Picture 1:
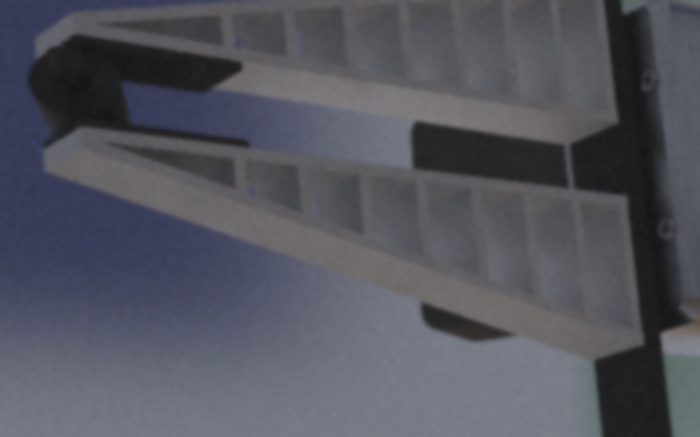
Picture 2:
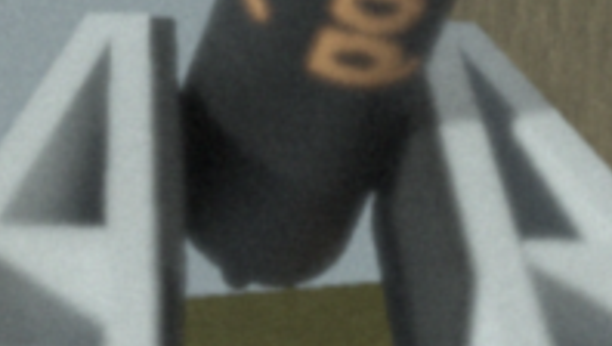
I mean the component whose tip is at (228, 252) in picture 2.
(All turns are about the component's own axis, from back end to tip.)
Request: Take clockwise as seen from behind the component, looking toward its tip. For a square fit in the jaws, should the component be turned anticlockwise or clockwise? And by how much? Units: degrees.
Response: 16° clockwise
